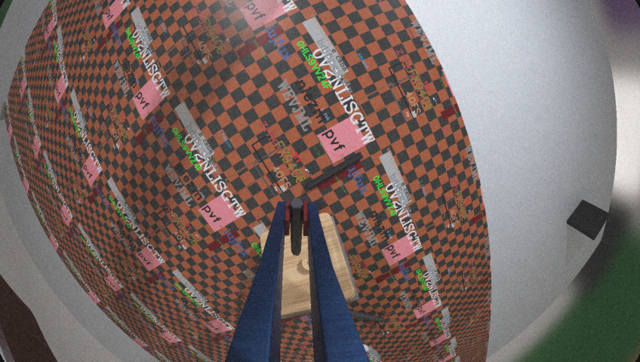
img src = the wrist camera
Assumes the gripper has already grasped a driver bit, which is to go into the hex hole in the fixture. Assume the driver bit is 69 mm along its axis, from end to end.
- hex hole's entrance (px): (310, 261)
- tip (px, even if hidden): (296, 251)
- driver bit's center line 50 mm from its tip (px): (296, 220)

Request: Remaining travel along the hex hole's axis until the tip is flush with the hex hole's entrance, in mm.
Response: Hard to tell at this size: about 21 to 44 mm. A closer look would settle it.
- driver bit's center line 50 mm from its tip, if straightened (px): (269, 226)
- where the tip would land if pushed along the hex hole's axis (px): (309, 264)

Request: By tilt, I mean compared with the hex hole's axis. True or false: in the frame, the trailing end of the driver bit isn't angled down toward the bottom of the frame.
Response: True

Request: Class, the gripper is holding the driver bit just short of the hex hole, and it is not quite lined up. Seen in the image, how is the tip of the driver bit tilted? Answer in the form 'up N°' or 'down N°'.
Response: down 4°

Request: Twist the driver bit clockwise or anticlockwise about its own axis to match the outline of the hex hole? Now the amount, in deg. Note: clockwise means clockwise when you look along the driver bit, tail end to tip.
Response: Unclear from this view: probably between 3 degrees clockwise and 28 degrees anticlockwise. A closer look or another angle would help.

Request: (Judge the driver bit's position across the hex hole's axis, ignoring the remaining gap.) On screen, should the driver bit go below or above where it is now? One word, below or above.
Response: above

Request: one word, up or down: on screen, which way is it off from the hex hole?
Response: down

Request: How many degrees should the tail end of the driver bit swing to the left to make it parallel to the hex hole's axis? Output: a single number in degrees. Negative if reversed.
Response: +18

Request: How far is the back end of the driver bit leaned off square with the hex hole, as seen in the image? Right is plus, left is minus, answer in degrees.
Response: 18°

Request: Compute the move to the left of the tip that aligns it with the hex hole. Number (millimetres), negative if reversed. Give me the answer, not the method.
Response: -0.6

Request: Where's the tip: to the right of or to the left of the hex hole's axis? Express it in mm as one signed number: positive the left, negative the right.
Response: +0.6
